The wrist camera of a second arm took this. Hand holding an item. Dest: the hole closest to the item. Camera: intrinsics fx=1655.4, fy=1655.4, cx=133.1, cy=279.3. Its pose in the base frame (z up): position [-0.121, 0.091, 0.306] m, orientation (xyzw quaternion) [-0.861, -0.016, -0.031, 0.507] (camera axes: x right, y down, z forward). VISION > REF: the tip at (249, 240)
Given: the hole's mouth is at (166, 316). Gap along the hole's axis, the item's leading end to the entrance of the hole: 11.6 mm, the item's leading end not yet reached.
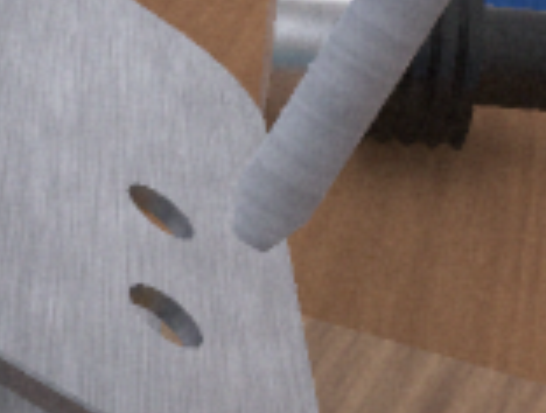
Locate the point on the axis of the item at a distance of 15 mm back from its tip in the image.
(328, 113)

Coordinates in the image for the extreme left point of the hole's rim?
(131, 286)

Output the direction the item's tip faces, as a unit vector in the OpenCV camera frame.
[-0.50, 0.82, 0.29]

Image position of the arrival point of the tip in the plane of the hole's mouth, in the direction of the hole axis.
(180, 321)

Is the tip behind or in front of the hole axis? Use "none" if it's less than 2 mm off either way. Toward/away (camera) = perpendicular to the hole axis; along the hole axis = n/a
none

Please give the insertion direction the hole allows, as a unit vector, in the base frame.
[-0.53, 0.00, -0.85]

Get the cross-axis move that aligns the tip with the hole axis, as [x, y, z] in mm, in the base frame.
[-1.6, -0.7, 1.0]

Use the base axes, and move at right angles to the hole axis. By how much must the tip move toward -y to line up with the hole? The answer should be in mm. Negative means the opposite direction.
0.7

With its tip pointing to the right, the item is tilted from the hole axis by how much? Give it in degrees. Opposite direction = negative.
8

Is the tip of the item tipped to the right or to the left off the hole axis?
Right

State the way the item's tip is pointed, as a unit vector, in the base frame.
[-0.44, -0.14, -0.89]
